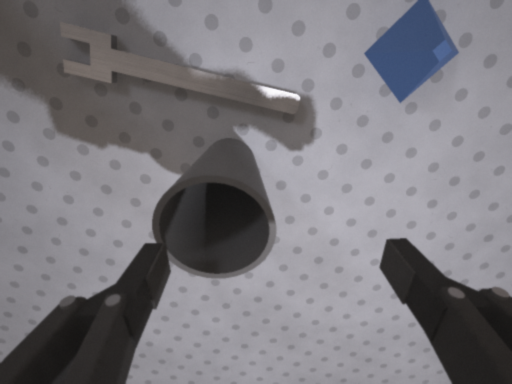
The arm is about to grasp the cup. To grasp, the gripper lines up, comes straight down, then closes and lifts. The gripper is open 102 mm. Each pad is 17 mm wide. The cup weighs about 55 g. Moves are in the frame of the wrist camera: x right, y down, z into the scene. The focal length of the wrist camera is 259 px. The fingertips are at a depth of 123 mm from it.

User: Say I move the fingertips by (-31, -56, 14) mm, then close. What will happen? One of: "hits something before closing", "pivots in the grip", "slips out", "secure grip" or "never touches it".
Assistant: slips out

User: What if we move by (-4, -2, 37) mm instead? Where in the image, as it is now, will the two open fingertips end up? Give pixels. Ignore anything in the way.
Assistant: (181, 238) and (346, 235)

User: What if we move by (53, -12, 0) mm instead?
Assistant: (280, 231) and (493, 227)

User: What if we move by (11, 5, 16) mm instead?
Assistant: (199, 259) and (388, 255)

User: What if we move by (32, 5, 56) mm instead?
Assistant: (242, 244) and (389, 241)
